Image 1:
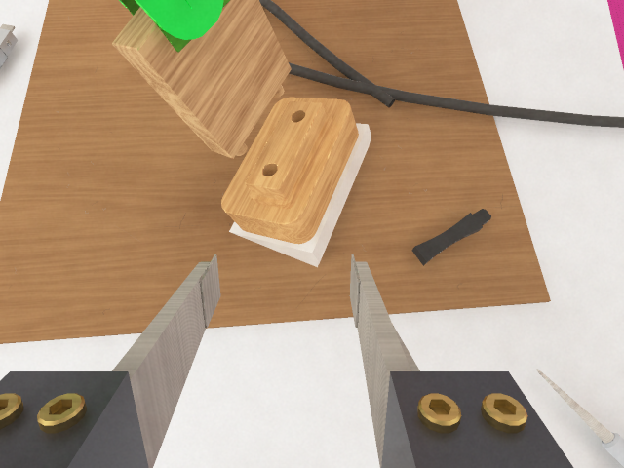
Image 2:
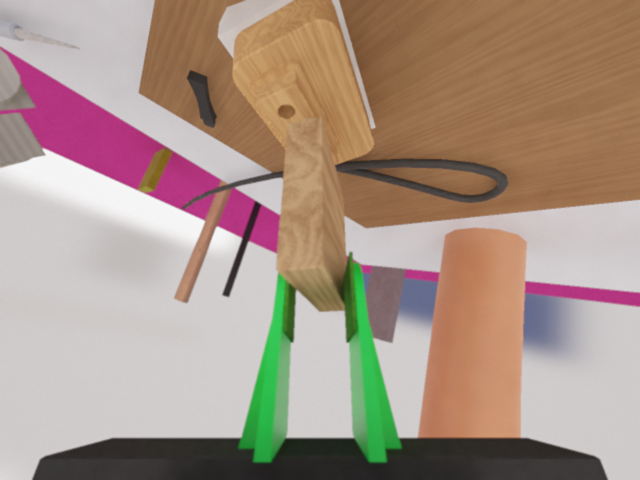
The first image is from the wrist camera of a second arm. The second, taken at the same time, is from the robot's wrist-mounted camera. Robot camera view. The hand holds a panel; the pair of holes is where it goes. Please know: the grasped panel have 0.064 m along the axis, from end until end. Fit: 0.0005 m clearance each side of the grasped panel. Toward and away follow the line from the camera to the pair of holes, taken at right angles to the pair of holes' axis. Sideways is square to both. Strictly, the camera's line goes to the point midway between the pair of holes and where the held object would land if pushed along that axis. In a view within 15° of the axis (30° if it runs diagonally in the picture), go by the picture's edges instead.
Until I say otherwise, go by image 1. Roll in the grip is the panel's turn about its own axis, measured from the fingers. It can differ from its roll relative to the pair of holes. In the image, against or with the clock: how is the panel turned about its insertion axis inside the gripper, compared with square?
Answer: against the clock
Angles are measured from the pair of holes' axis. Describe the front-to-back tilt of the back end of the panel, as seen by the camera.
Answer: Leaning toward the camera
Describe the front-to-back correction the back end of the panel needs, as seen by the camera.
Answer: Leaning away from the camera
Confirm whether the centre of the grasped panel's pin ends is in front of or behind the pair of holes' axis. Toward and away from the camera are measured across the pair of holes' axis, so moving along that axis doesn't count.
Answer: behind
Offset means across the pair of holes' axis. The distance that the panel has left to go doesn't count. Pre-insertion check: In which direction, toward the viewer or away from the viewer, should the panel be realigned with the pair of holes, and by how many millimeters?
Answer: Toward the viewer, 5.6 mm
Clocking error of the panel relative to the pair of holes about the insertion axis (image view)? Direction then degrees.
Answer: CW 9 deg
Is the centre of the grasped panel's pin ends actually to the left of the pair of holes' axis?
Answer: yes
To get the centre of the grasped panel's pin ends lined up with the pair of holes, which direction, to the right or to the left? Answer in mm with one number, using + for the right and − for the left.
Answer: +4.9
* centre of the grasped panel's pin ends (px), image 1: x=260, y=121
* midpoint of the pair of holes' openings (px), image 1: x=284, y=141
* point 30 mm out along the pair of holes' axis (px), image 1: x=256, y=90
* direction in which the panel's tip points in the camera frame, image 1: [0.30, 0.38, 0.87]
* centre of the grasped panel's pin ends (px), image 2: x=320, y=153
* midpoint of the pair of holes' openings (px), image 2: x=303, y=137
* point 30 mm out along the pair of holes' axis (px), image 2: x=307, y=191
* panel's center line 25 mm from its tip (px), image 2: x=320, y=199
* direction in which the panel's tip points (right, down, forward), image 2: [0.00, -0.88, 0.47]
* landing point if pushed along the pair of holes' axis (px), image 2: x=317, y=132
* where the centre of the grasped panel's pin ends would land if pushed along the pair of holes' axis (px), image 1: x=271, y=140
